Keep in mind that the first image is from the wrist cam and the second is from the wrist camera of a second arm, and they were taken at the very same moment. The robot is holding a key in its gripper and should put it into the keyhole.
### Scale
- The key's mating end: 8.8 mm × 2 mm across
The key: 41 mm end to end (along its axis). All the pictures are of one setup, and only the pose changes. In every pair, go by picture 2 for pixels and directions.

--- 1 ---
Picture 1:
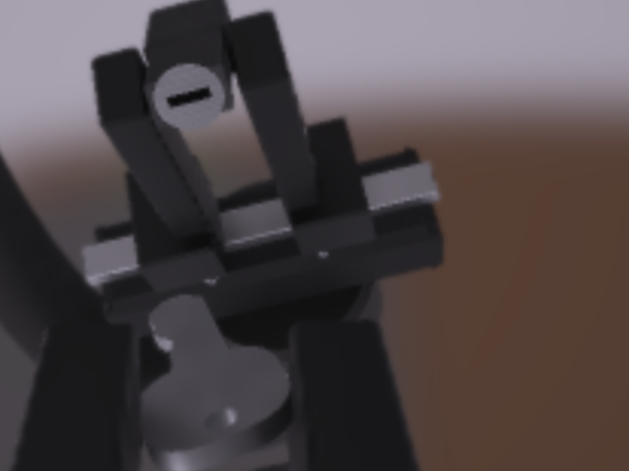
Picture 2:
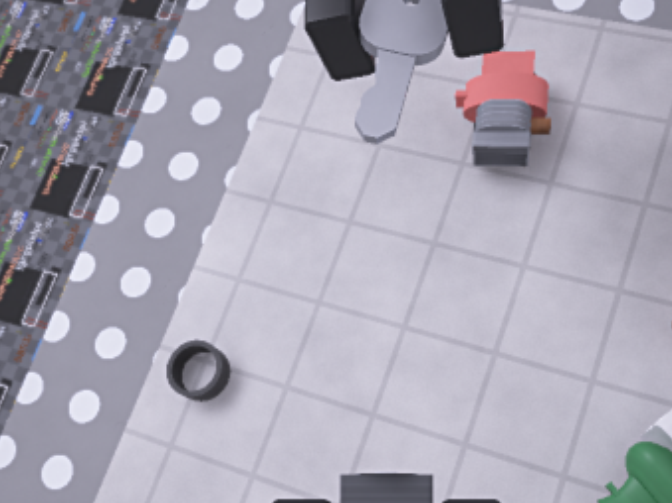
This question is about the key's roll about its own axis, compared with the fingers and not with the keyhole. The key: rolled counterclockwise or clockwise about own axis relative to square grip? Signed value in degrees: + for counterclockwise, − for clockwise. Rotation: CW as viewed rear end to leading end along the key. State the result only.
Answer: 17.4
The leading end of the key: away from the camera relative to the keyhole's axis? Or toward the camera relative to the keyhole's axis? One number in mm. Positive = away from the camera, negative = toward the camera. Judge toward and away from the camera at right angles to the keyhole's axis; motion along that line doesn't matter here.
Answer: -6.2
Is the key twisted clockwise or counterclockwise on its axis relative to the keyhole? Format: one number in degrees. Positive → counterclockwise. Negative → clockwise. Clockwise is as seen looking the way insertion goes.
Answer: 1.2
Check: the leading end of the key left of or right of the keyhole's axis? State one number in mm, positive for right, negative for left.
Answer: -3.3

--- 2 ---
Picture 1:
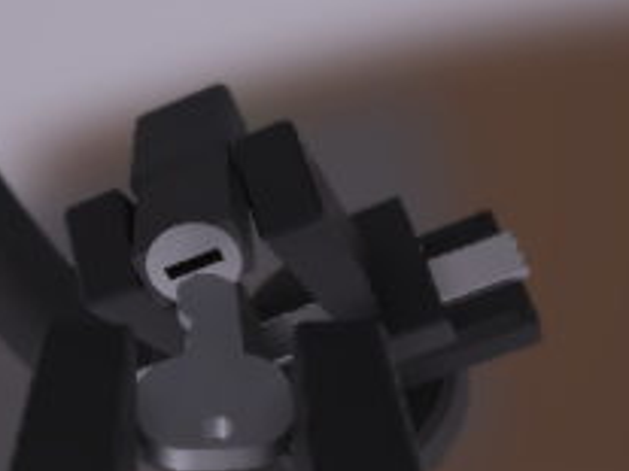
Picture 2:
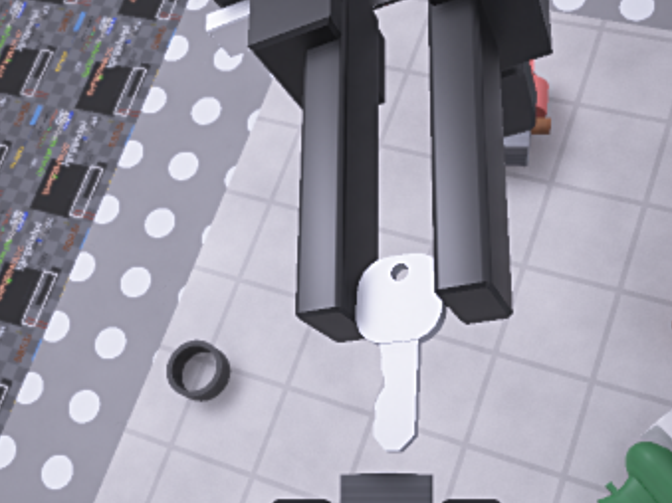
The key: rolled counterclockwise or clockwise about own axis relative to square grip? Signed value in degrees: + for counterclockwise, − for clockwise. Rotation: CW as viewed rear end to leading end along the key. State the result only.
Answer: 0.1
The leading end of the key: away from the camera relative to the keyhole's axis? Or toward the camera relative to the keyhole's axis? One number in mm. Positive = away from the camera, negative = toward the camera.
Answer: -0.4
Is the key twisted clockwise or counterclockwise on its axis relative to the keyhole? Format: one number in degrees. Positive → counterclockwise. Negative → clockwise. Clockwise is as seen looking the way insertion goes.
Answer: -23.6
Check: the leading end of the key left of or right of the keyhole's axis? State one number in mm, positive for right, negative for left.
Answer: 1.5

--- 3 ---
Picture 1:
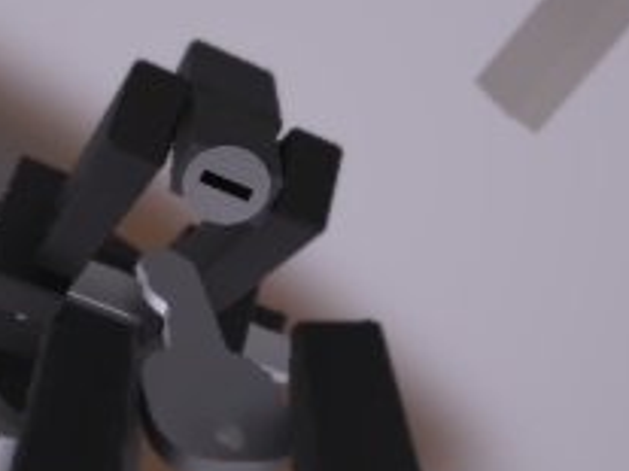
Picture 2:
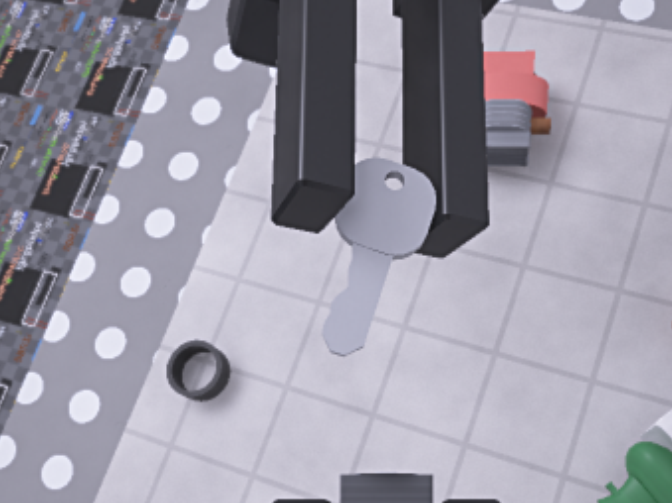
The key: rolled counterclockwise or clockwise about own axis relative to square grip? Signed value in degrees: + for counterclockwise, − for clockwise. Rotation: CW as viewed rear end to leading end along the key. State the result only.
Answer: -19.8
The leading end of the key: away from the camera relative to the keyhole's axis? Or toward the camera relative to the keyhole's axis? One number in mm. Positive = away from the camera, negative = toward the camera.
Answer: -3.7
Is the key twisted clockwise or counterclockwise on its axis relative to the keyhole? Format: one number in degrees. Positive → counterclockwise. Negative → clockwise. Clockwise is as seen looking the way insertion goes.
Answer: 7.2
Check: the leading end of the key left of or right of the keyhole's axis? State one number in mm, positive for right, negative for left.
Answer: -9.7
